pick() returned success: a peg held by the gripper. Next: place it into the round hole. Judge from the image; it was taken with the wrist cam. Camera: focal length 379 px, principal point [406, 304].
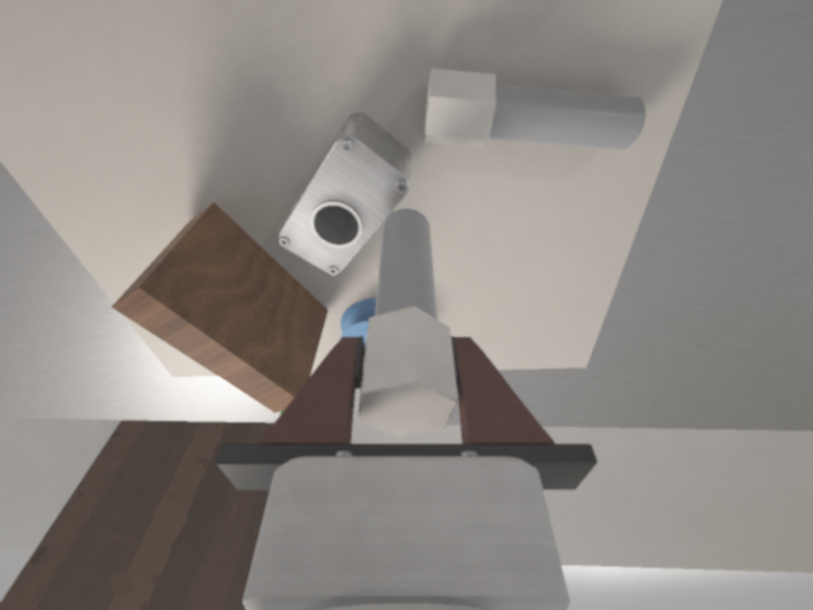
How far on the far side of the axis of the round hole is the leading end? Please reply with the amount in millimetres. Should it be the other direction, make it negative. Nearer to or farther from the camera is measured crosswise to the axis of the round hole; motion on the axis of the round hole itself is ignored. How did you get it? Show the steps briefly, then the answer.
Leading end at [406, 227], round hole at [336, 225]
Gap along the axis ≈ 10.8 mm
Pushed straight in, it lands at [406, 218]
Its miss has a component of 23.3 px closer to the camera
Scale that way ≈ 1.52 px/mm
Offset = 23.3 / 1.52 = 15.3 mm
Answer: -15.3
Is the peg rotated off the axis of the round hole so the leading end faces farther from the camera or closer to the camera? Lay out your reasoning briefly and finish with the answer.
If it were straight, the peg would be seen about 31° from end-on
It's seen about 33° from end-on
Its rear end leans 33 - 31 = 2° farther from the camera, so its leading end points closer to the camera
Answer: closer
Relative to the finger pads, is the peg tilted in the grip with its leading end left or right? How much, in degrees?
0°
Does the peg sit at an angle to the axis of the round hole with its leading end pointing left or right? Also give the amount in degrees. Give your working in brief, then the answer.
Leading end at [406, 227]
50 mm back along its center line: [406, 288]
If it were straight, that would be at [402, 285]
The difference has a component of 4.5 px right
At about 2.19 px/mm, that's 4.5 / 2.19 = 2.1 mm
Its rear end leans asin(2.1 / 50) = 2° that way, so its leading end points left
Answer: left, 2°
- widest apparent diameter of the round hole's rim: 47 px
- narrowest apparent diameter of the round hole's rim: 38 px
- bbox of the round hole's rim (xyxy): [313, 205, 358, 245]
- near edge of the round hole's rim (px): [338, 205]
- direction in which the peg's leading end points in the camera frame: [0.00, -0.70, 0.72]
